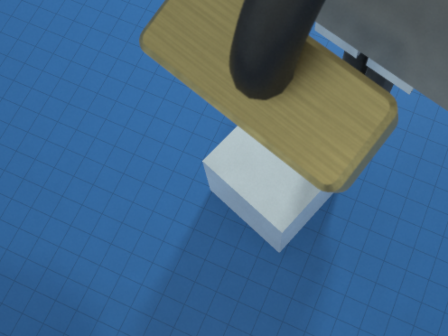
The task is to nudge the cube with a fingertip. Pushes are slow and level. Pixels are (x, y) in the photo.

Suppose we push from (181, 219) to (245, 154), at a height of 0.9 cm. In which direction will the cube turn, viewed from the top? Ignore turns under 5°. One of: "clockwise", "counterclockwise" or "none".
clockwise
